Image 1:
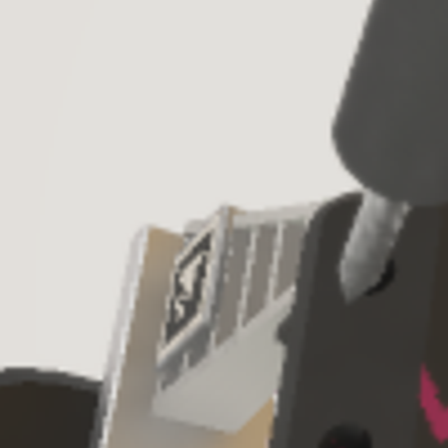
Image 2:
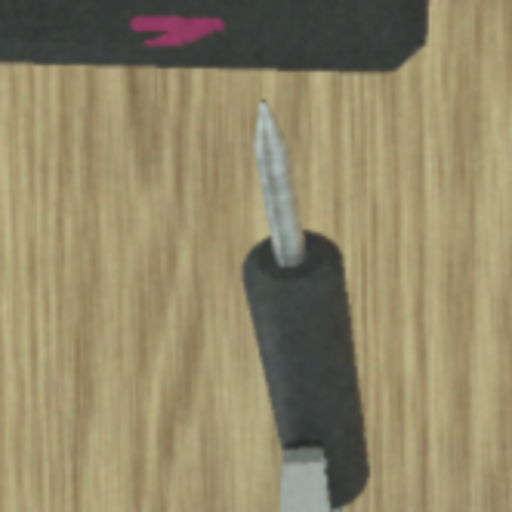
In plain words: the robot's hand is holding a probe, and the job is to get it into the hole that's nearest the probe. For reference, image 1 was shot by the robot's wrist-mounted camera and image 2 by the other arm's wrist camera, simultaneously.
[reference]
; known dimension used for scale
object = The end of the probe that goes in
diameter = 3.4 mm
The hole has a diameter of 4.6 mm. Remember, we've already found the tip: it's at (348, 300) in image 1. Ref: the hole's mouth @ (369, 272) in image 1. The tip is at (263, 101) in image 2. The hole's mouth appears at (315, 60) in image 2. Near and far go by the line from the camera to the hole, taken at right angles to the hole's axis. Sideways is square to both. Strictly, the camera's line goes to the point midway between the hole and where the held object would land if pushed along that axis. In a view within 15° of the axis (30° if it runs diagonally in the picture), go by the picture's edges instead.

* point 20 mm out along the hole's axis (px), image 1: (294, 155)
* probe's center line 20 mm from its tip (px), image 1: (399, 170)
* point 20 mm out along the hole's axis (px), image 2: (311, 262)
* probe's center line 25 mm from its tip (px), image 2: (294, 275)
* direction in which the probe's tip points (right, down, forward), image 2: [-0.07, -0.69, -0.72]
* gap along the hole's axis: 4.0 mm
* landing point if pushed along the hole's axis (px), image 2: (263, 59)
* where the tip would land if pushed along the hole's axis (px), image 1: (362, 320)
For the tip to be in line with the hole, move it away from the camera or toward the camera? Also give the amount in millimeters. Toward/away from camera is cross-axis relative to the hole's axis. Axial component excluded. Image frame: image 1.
away, 3.9 mm
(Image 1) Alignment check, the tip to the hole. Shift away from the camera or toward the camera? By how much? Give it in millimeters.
away, 3.9 mm
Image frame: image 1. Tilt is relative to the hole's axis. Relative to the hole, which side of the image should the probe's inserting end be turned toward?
Right
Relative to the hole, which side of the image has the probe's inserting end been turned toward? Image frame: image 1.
Left
